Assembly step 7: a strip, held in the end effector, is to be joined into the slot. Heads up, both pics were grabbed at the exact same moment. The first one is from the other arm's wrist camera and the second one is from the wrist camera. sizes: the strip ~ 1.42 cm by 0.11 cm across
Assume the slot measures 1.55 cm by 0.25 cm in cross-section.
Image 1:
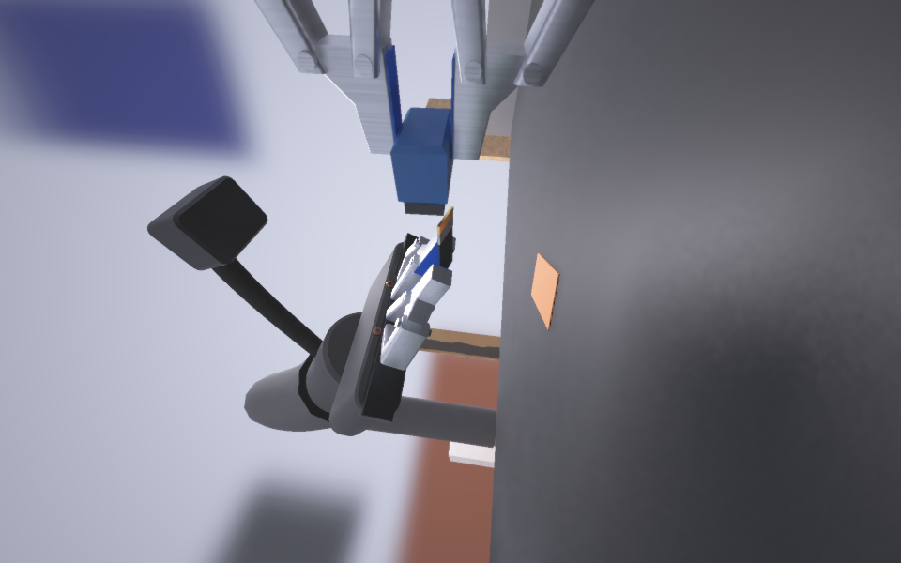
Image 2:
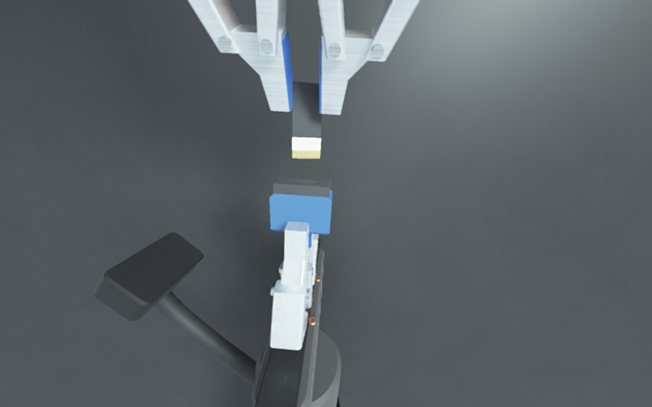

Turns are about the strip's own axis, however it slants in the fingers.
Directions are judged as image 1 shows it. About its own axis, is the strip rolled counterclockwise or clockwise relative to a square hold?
Clockwise
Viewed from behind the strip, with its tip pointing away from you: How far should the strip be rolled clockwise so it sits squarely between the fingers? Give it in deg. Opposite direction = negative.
19
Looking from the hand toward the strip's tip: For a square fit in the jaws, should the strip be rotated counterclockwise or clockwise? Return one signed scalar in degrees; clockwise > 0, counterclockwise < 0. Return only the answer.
19
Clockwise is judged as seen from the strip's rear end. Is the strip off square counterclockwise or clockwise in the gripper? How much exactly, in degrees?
Counterclockwise, 19°
